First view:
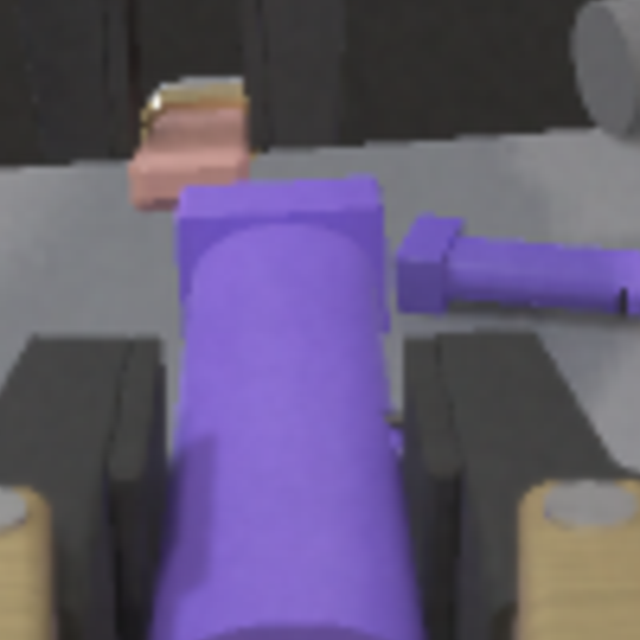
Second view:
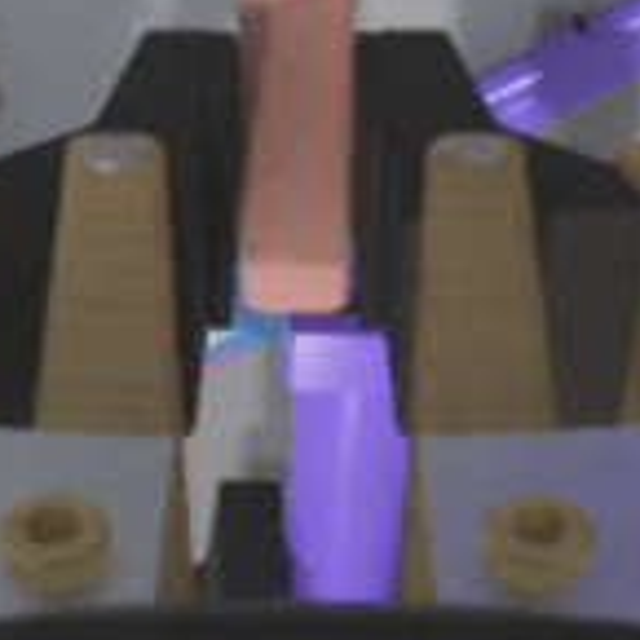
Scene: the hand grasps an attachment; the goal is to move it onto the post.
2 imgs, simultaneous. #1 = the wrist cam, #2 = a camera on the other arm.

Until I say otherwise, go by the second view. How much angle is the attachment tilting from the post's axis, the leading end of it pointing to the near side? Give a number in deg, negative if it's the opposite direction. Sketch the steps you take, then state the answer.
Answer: Leading end at (368, 297)
50 mm back along its center line: (341, 563)
If it were straight, that would be at (357, 620)
The difference has a component of 51.6 px to the far side
At about 5.16 px/mm, that's 51.6 / 5.16 = 10.0 mm
Its rear end leans asin(10.0 / 50) = 12° that way, so its leading end points to the near side
Answer: 12

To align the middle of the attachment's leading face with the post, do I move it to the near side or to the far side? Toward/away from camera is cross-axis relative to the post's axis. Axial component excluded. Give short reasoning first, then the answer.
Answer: Leading end at (368, 297), post at (295, 303)
Gap along the axis ≈ 2.7 mm
Pushed straight on, it lands at (369, 276)
Its miss has a component of 28.2 px to the far side
Scale that way ≈ 4.87 px/mm
Offset = 28.2 / 4.87 = 5.8 mm
Answer: near side

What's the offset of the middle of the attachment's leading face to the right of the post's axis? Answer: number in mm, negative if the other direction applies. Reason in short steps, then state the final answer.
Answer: Leading end at (368, 297), post at (295, 303)
Gap along the axis ≈ 2.7 mm
Pushed straight on, it lands at (369, 276)
Its miss has a component of 73.1 px right
Scale that way ≈ 9.64 px/mm
Offset = 73.1 / 9.64 = 7.6 mm
Answer: 7.6

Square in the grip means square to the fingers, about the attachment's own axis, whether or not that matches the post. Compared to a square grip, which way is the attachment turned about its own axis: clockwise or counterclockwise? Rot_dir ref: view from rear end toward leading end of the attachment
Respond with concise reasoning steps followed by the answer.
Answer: Across its leading end, its midline runs from (287, 295) to (448, 297)
Square in the fingers, that would run from (287, 298) to (448, 294)
So it's rolled about 3° counterclockwise
Answer: counterclockwise

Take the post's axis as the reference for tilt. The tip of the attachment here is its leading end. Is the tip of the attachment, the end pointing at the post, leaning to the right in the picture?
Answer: Yes

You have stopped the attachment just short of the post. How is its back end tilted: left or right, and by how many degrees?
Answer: Left, 2°
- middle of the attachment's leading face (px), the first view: (282, 243)
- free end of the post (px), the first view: (190, 183)
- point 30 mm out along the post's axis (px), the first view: (179, 228)
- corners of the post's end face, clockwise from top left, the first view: (142, 171), (235, 165), (237, 194), (144, 200)
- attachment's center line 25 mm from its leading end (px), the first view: (283, 358)
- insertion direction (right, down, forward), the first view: [-0.05, -0.05, 1.00]
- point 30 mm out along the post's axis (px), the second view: (295, 521)
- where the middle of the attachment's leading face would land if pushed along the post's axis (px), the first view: (282, 239)
